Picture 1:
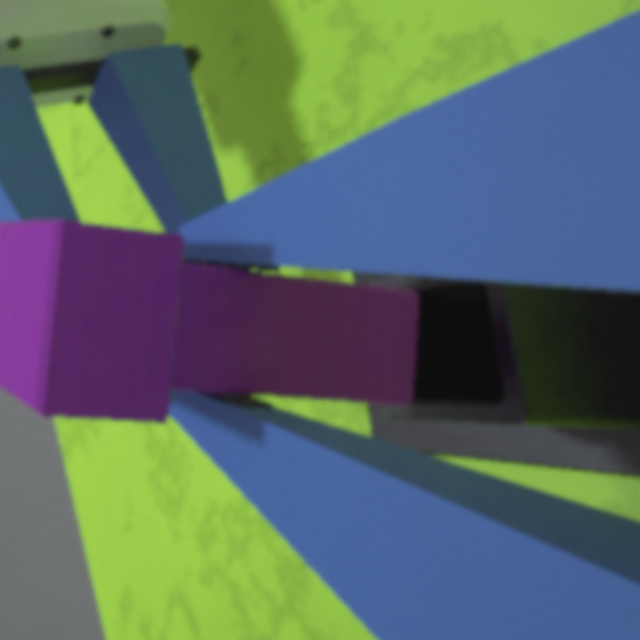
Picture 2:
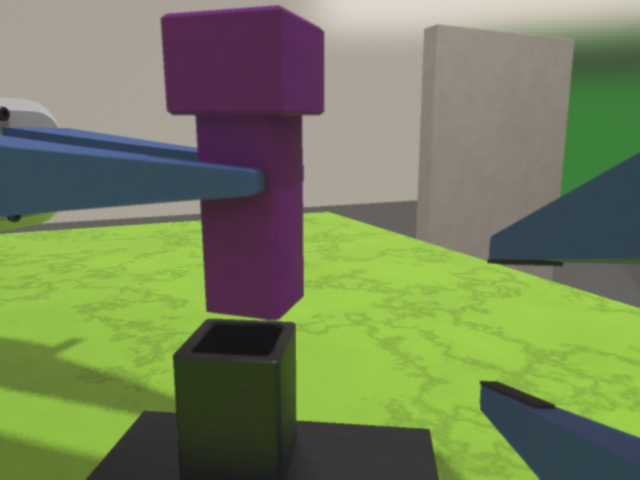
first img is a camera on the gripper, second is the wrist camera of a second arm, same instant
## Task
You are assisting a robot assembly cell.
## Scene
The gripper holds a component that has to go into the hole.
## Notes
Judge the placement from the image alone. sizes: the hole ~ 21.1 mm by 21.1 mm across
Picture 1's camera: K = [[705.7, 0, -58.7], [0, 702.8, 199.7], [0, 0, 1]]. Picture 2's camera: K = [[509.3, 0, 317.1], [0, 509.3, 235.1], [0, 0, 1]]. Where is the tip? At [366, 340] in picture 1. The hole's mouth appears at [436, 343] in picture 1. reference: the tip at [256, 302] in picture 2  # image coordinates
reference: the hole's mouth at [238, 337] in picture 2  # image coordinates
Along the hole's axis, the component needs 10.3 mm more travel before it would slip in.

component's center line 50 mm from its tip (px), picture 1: [129, 317]
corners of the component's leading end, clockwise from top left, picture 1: [328, 281], [419, 290], [411, 408], [321, 383]
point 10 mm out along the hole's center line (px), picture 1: [392, 340]
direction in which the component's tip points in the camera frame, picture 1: [0.96, 0.13, 0.23]
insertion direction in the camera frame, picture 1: [0.97, 0.10, 0.24]
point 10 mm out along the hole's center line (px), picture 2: [237, 302]
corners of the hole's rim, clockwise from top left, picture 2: [213, 322], [283, 325], [268, 355], [188, 351]
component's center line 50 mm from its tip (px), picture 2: [251, 112]
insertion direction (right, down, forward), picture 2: [0.00, 0.98, 0.19]
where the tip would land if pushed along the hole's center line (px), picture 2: [257, 338]
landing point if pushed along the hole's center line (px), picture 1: [410, 342]
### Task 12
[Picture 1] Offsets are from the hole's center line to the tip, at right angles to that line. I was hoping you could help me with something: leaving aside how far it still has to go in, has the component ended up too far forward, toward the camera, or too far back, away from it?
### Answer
back
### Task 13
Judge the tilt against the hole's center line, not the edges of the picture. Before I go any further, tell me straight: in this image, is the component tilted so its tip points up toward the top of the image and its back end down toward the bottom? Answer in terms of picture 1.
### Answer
No
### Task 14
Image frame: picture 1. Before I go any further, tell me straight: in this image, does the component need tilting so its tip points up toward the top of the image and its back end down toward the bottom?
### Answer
Yes
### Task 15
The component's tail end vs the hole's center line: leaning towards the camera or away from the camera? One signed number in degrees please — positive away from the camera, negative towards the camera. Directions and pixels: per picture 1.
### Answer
0
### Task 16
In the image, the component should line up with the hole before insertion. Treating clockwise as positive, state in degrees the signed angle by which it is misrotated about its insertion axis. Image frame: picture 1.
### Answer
+12°
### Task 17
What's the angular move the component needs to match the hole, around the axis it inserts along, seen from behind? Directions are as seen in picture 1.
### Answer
12 degrees counterclockwise
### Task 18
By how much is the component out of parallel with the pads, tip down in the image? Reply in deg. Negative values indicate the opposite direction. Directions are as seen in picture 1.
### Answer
2
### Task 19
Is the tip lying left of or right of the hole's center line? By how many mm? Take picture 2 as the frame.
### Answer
right, 5.1 mm
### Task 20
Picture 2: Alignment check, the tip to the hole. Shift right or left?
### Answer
left
